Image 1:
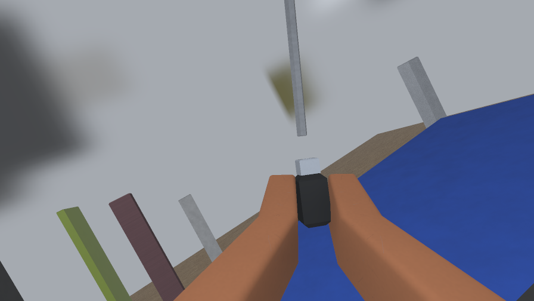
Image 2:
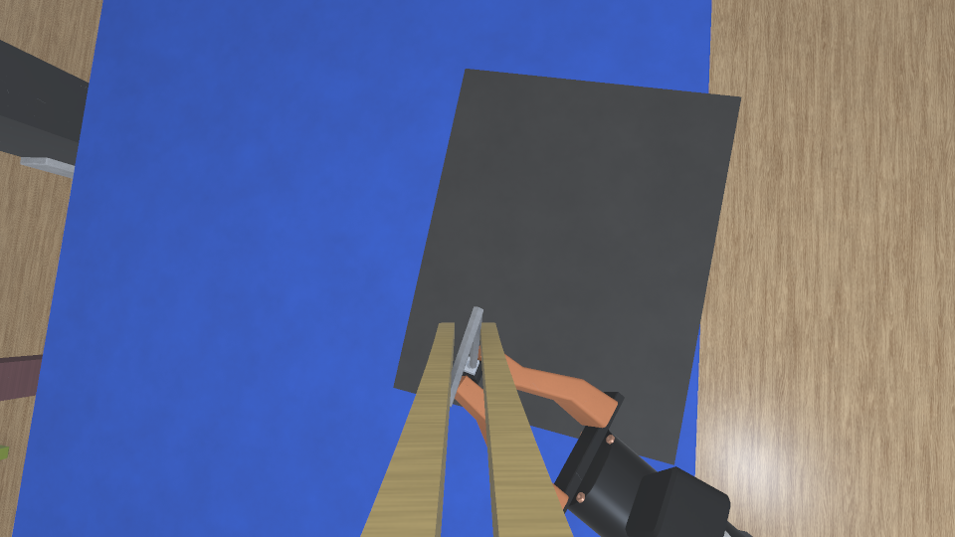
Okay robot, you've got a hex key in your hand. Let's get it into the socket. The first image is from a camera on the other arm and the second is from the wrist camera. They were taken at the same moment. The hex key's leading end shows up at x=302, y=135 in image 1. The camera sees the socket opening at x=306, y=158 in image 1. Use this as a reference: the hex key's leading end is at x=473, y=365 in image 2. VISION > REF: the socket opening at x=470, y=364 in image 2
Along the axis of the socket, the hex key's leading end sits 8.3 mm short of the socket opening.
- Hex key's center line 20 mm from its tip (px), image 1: x=296, y=78
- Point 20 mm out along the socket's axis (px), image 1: x=299, y=104
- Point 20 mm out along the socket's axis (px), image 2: x=466, y=354
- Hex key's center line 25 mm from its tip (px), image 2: x=474, y=353
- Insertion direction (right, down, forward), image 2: [0.07, 0.43, 0.90]
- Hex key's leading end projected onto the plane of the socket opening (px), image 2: x=474, y=368
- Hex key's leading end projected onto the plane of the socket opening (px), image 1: x=305, y=159
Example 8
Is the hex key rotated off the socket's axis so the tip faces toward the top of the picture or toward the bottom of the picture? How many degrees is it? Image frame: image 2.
2° up
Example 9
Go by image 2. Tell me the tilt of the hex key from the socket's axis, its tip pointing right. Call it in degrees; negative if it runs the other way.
-5
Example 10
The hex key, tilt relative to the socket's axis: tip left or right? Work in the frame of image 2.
Left
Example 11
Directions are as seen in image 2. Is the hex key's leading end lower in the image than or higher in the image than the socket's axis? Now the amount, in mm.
2.4 mm lower
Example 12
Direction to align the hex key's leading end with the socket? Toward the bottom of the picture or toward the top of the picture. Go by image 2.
Up
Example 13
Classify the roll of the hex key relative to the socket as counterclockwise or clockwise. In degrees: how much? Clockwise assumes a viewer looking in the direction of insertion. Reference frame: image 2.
Unclear from this view: somewhere between 0° and 33° counterclockwise. A closer look or another angle would help.
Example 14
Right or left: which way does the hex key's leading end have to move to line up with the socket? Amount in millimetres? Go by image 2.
2.2 mm left
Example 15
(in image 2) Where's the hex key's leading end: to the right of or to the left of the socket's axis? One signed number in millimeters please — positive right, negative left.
2.2
